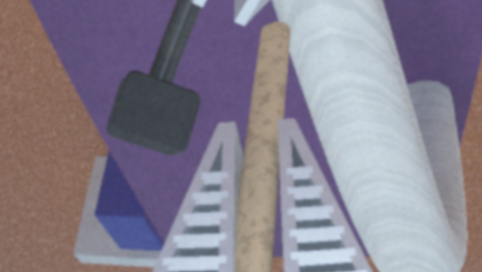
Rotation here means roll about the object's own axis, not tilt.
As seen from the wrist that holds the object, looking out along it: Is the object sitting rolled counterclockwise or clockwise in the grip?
Counterclockwise
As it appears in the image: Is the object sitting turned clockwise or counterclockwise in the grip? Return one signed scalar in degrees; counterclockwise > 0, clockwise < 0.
+17
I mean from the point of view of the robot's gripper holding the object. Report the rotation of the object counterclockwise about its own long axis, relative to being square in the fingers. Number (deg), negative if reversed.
+17
